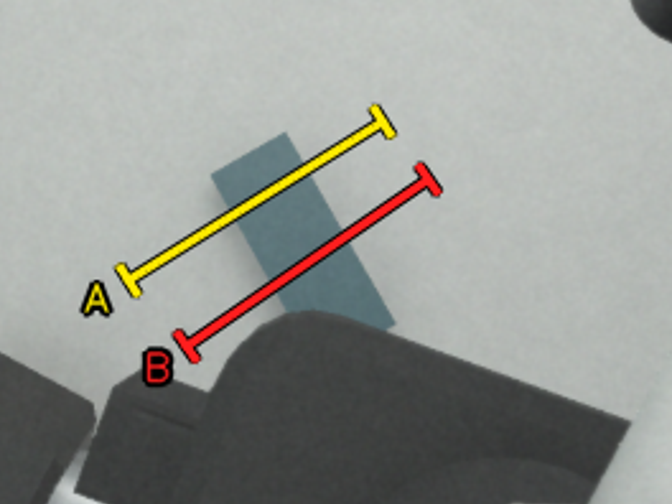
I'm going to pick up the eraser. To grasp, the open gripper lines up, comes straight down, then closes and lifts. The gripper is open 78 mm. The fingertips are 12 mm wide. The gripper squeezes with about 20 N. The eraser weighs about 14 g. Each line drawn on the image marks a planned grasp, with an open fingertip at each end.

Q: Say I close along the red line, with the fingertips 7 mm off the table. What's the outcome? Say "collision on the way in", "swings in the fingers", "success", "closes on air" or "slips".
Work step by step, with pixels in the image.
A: Open fingertips: [186, 346] and [428, 179]
Way in: clear.
The fingers overlap it by 5 mm from their tips.
Width at the pads: 23 mm
Once gripped, the pads press on it head-on.
Weight: about 14 g
Center of mass: [302, 248], 4 mm horizontally from the middle of where it's gripped
The pads can hold that.
Answer: success
